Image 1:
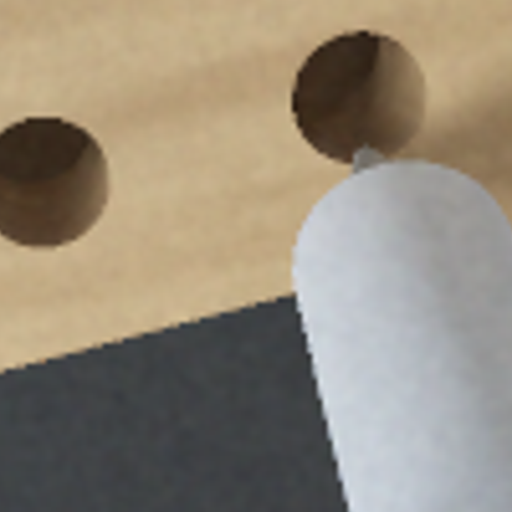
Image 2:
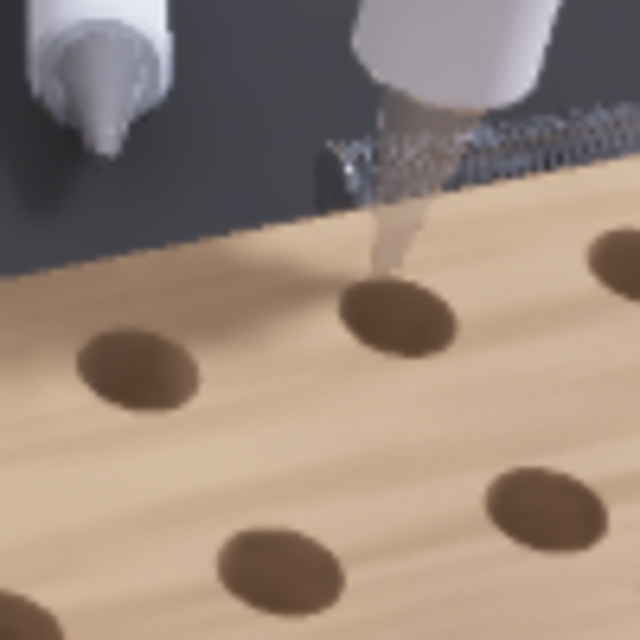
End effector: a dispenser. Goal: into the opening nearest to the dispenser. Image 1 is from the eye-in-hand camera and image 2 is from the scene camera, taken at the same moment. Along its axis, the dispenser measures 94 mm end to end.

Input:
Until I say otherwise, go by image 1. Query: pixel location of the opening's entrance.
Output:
(359, 98)
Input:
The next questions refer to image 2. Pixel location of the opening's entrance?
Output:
(397, 317)
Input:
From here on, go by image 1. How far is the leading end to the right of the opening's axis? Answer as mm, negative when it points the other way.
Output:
0.5
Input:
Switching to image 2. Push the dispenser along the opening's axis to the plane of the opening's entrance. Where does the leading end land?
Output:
(379, 283)
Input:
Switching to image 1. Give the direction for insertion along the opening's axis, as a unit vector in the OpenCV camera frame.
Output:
[-0.05, -0.22, 0.97]
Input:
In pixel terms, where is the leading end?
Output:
(366, 158)
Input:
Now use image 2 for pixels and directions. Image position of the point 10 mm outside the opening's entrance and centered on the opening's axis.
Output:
(424, 226)
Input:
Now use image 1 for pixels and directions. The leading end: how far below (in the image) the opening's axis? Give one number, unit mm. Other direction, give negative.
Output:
4.6
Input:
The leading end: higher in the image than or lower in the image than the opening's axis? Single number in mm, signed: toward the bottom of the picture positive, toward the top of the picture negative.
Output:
4.6
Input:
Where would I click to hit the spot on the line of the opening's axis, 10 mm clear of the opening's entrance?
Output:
(383, 128)
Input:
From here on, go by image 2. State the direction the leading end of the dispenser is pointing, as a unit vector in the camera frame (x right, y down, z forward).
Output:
[-0.16, 0.73, 0.67]
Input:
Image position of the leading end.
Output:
(382, 272)
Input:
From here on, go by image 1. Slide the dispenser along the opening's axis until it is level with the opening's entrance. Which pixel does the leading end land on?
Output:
(363, 155)
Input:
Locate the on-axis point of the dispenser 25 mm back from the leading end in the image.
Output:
(411, 286)
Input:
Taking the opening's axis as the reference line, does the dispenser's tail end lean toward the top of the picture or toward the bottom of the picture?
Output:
down
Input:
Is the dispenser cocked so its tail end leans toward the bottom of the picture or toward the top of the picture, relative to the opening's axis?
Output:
down
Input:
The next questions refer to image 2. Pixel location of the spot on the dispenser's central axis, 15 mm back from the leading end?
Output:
(425, 123)
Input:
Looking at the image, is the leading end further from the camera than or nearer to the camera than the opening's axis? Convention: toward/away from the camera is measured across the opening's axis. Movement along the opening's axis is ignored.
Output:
further
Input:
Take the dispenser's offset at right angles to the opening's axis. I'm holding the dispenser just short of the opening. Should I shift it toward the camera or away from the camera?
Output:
I should shift it toward the camera.
